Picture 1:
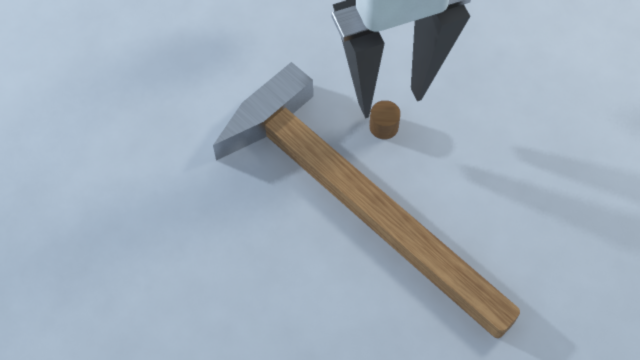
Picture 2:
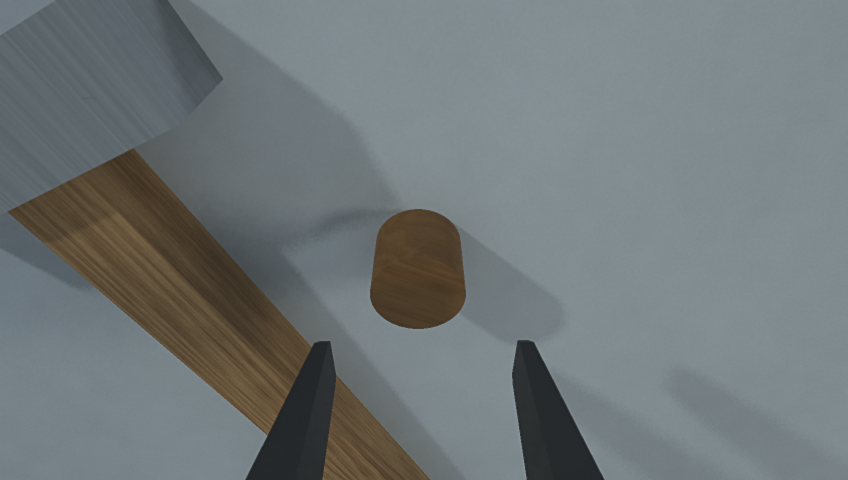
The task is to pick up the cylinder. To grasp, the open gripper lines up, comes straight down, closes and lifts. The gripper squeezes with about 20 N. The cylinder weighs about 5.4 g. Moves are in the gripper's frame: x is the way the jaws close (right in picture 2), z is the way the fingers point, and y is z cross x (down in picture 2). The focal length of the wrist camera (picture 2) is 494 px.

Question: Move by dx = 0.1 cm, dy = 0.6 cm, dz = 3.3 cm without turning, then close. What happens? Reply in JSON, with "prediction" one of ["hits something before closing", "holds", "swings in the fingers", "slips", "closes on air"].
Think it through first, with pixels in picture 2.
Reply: Open fingertips: [356, 279] and [499, 278]
Their height above the table: 0.5 cm
Way in: clear.
The fingers overlap it by 1.5 cm from their tips.
Width at the pads: 2.2 cm
Once gripped, the pads press on it head-on.
Weight: about 5.4 g
Center of mass: [418, 268], 0.7 cm horizontally from the middle of where it's gripped
The pads can hold that.
Answer: {"prediction": "holds"}

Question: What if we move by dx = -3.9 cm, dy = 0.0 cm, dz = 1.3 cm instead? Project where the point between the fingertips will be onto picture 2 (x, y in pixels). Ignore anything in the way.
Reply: [262, 314]

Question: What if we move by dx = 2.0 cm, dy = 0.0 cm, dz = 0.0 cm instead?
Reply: [516, 357]

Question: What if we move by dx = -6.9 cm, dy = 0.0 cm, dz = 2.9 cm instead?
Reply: [165, 272]

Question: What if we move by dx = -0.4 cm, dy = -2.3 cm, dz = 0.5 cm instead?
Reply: [402, 262]

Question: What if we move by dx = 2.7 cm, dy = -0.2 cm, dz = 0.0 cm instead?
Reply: [545, 351]

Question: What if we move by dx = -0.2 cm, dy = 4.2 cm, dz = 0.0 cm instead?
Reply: [417, 459]
